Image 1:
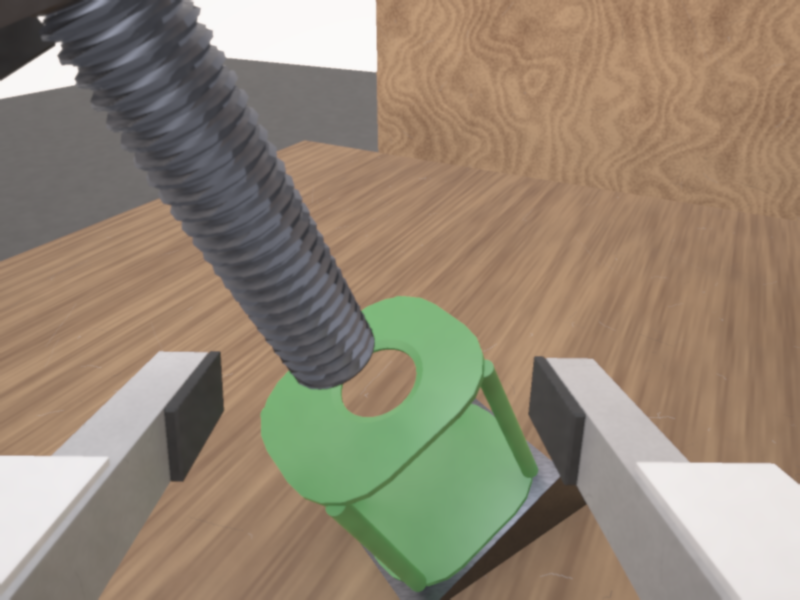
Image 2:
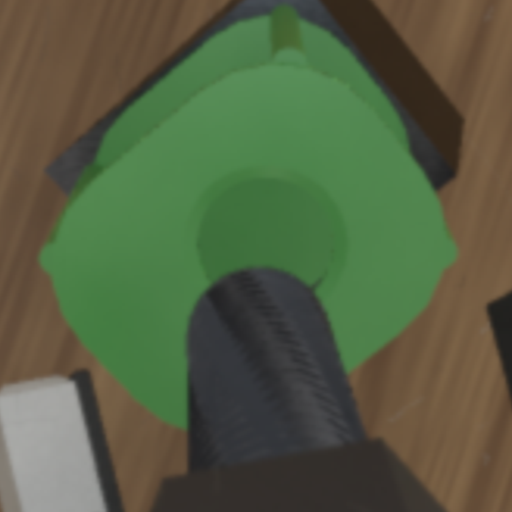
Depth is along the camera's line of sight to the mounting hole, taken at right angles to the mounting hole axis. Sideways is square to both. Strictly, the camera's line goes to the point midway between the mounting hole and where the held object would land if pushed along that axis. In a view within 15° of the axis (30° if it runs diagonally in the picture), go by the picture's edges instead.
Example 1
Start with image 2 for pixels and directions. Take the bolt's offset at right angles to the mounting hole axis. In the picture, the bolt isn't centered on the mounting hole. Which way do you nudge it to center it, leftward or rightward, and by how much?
Rightward, 1.0 mm

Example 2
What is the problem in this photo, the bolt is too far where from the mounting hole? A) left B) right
A

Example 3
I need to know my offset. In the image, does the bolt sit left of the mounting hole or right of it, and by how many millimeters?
Left of it, 1.0 mm

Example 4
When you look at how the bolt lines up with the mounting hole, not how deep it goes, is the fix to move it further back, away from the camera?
No

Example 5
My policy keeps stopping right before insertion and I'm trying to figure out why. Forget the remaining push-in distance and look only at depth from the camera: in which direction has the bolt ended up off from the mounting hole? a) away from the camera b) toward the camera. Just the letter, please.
a

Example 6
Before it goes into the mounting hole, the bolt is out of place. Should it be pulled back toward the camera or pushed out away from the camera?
Pulled back

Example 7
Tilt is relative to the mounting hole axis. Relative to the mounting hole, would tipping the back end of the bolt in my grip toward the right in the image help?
No

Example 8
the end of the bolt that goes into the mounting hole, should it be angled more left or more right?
right

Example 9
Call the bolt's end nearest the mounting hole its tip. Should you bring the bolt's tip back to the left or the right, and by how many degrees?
The right, 3°
